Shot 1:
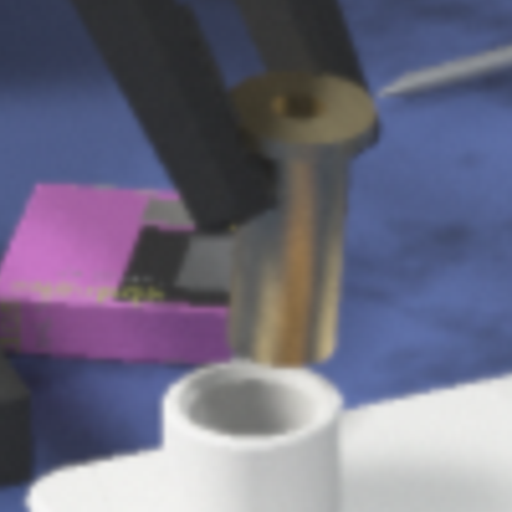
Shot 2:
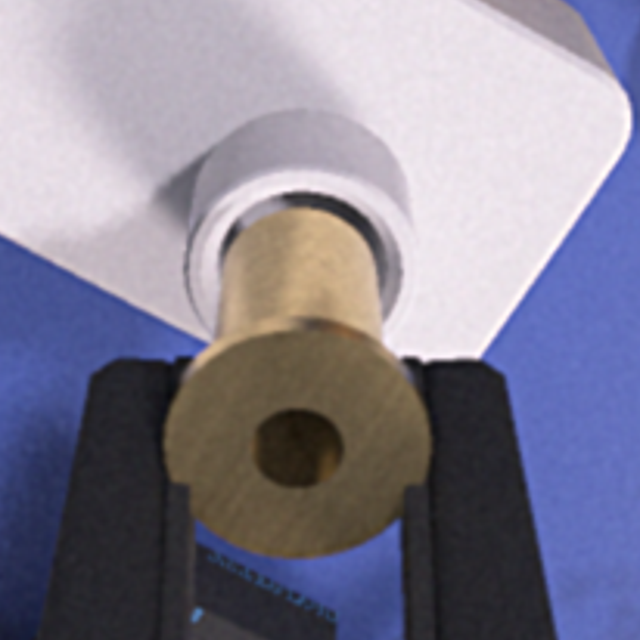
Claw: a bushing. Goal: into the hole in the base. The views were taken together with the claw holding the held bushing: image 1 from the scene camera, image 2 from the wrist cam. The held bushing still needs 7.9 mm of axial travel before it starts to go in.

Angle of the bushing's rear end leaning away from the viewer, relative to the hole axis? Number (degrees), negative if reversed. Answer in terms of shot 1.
-3
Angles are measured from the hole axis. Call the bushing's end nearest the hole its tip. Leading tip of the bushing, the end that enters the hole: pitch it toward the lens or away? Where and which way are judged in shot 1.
Toward the lens
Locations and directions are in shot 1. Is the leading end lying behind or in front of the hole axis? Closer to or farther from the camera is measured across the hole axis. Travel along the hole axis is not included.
in front
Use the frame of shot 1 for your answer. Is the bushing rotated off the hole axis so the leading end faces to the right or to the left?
left
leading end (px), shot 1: [281, 339]
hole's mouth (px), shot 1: [253, 401]
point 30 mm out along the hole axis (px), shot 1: [252, 128]
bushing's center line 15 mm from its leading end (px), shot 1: [291, 207]
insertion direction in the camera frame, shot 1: [0.02, 0.81, 0.58]
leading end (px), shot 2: [299, 280]
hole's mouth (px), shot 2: [302, 274]
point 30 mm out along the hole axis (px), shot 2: [302, 493]
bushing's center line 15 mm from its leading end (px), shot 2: [298, 368]
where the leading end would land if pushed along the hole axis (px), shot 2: [299, 234]
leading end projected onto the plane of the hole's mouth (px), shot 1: [280, 409]
